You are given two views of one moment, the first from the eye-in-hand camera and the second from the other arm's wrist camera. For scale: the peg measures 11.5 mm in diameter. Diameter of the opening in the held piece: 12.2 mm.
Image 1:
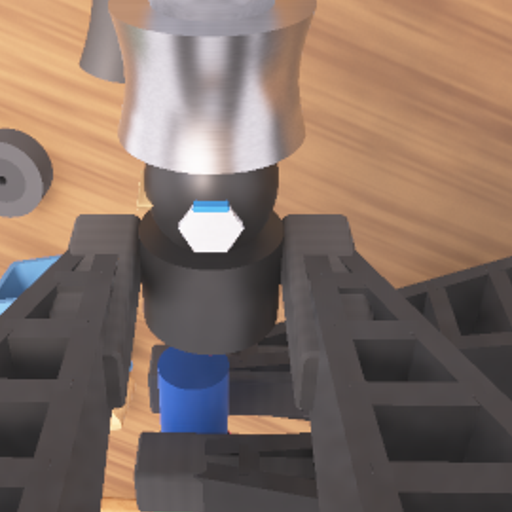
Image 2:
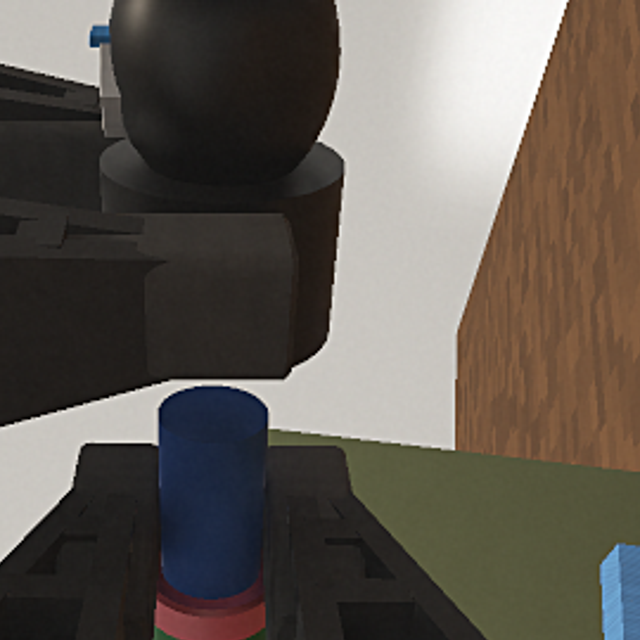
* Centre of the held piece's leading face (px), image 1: (210, 311)
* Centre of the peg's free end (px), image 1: (193, 364)
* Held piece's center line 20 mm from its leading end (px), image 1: (211, 197)
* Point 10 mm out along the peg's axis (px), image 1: (192, 316)
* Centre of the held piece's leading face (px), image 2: (219, 328)
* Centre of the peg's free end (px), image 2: (213, 413)
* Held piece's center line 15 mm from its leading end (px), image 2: (222, 161)
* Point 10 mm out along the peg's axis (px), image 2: (214, 322)
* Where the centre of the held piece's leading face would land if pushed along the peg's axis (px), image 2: (217, 427)
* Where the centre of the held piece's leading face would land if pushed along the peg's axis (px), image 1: (210, 363)
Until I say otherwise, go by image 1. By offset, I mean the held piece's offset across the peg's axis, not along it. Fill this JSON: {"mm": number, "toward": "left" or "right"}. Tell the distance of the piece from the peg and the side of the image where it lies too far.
{"mm": 2.7, "toward": "right"}
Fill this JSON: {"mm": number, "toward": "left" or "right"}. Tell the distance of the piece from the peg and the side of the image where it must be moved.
{"mm": 2.7, "toward": "left"}
